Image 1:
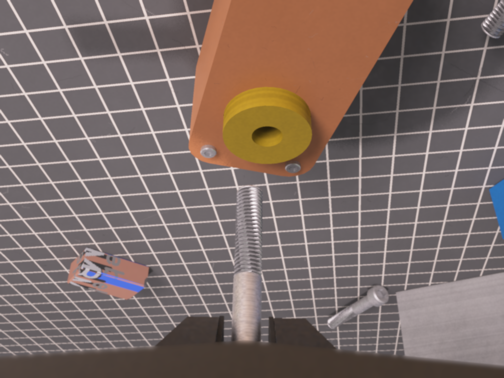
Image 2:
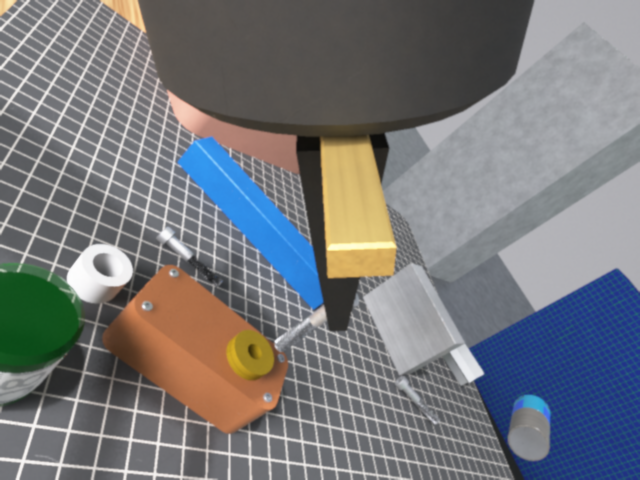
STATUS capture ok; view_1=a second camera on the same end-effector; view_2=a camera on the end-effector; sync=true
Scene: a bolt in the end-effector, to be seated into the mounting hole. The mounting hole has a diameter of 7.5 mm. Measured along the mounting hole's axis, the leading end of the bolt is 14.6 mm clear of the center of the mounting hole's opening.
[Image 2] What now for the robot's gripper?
Move the bolt 4.3 mm toward the top of the picture and 1.6 mm to the far side. Then push it straight in.
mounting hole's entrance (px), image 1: (267, 136)
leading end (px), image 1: (249, 192)
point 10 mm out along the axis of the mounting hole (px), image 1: (267, 169)
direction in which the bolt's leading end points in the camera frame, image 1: [0.02, -0.82, 0.58]
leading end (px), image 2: (279, 345)
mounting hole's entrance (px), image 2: (254, 351)
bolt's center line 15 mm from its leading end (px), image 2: (303, 328)
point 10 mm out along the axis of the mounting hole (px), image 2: (269, 341)
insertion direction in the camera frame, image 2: [-0.68, 0.57, 0.47]
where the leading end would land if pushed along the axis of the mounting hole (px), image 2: (258, 361)
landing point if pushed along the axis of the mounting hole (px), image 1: (250, 142)
